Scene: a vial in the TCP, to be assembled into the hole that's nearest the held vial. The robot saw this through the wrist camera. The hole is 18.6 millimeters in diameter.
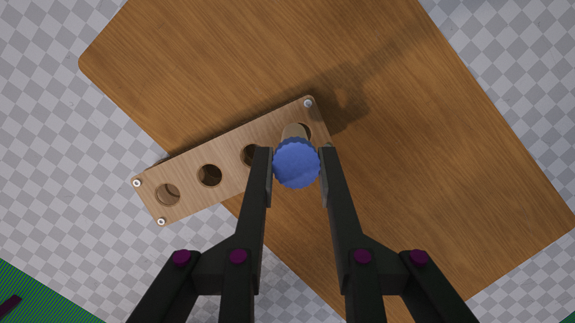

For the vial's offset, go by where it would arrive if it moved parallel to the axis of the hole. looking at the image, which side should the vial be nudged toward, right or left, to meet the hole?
right
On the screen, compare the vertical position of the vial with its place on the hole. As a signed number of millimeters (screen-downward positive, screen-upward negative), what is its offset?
-4.3 mm
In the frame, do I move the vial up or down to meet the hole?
down
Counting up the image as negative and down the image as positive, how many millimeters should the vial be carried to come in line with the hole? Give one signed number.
+4.3 mm
